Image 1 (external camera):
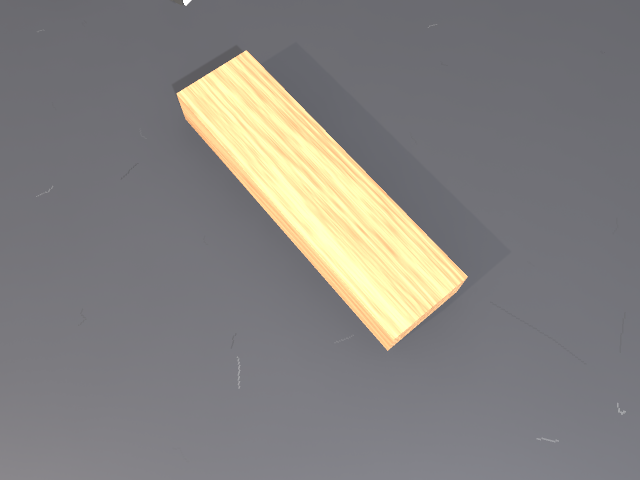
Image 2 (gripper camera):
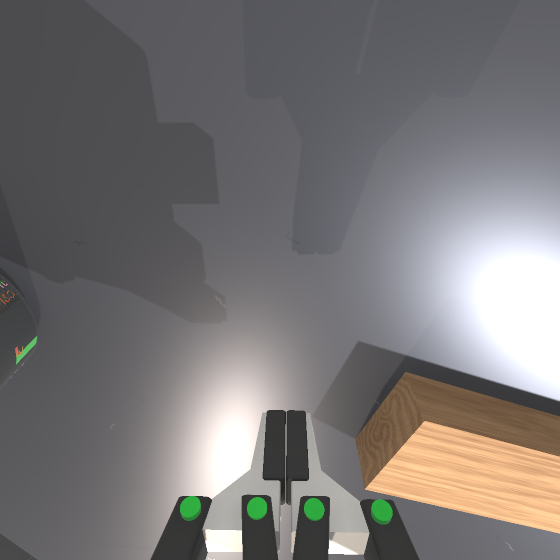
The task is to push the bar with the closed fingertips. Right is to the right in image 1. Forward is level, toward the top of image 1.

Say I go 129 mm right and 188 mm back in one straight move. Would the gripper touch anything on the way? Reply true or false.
false
